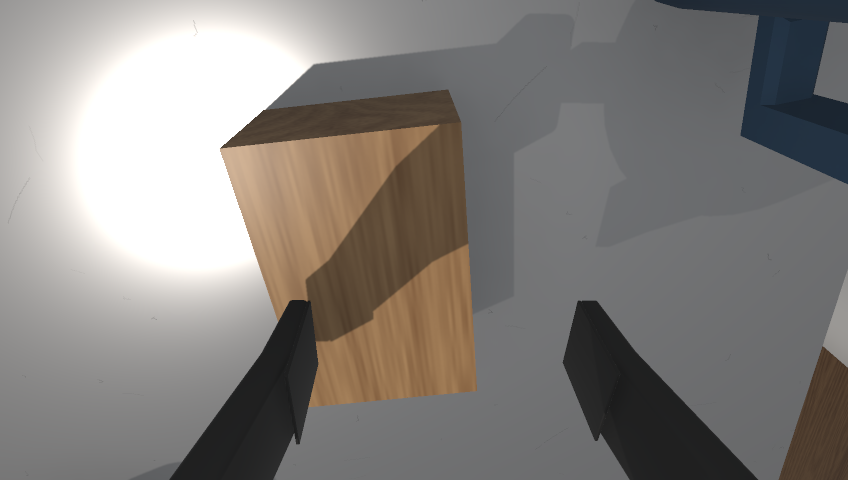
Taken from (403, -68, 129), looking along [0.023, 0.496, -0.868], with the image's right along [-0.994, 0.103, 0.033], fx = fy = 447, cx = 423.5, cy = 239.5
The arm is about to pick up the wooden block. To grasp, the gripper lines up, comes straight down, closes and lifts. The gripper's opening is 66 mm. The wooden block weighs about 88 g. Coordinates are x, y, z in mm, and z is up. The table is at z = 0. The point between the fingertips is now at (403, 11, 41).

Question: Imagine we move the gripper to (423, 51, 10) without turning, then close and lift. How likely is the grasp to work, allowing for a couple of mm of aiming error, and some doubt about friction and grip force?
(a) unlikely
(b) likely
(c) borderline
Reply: a
